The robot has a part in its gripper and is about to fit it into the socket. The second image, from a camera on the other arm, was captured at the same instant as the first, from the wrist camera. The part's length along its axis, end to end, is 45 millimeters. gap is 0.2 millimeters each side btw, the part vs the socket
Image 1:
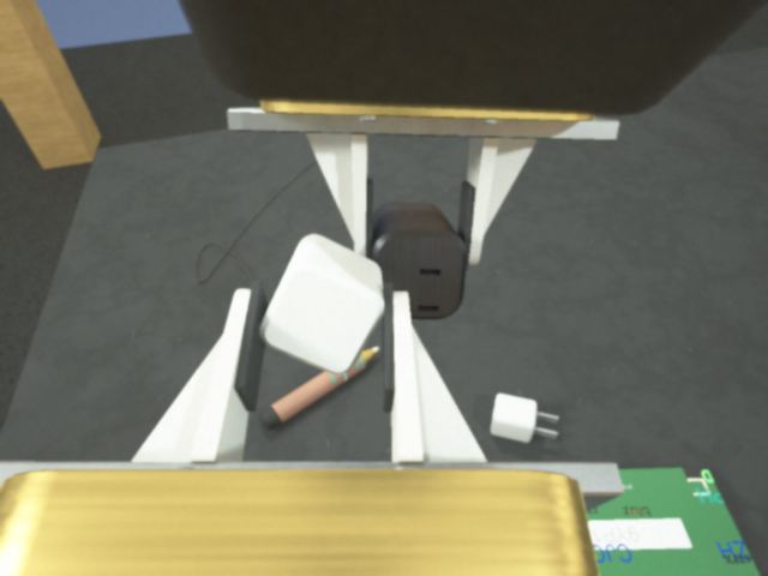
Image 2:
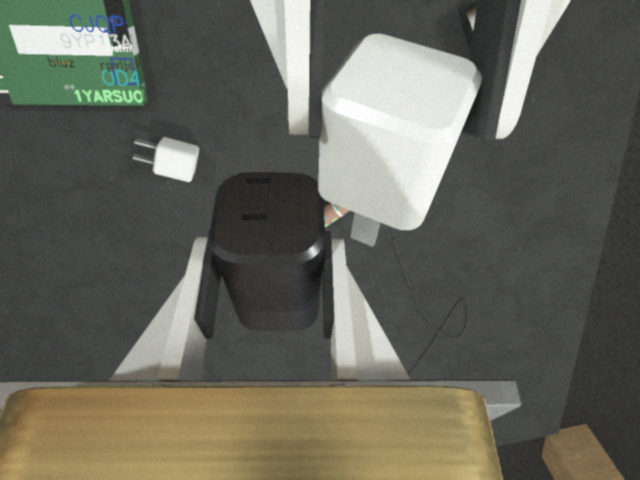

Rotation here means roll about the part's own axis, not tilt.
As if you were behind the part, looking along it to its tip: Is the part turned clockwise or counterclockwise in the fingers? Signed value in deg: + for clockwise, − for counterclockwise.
26.2
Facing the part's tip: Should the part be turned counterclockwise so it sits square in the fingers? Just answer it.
No
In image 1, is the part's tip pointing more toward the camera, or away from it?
Away
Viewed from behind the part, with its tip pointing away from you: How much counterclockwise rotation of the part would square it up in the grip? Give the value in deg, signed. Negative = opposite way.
26.2
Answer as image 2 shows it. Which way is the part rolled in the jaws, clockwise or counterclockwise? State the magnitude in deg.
26.2 degrees clockwise
